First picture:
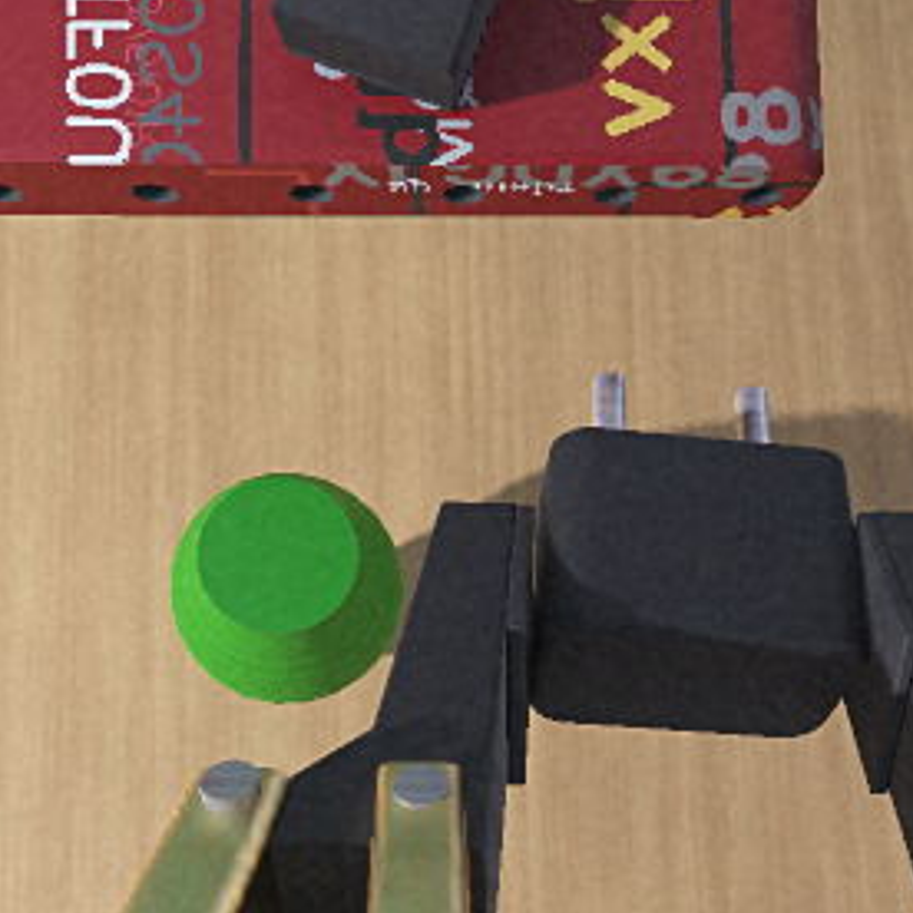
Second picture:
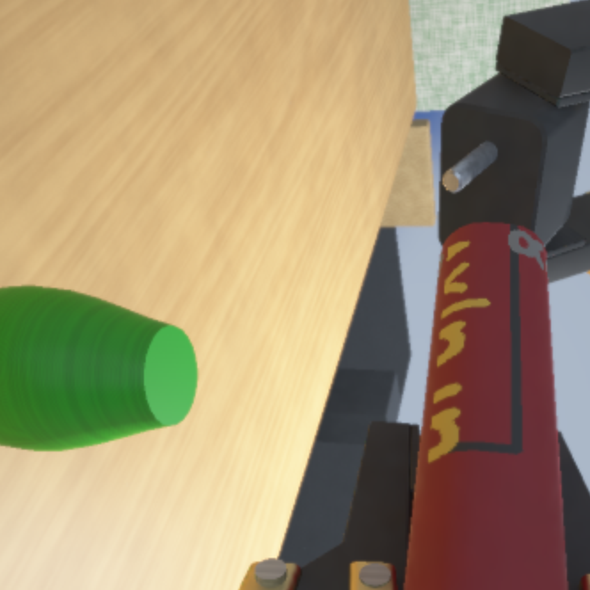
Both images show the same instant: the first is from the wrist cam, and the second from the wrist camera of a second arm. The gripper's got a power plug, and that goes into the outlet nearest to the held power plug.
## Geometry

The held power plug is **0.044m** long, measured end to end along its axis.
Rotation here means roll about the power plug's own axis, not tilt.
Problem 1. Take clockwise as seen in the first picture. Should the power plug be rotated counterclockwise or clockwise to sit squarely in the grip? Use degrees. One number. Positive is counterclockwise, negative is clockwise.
7

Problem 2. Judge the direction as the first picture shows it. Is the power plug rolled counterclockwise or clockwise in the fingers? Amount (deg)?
7° clockwise

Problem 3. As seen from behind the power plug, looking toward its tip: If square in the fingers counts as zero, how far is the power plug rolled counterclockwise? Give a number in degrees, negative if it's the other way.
-7
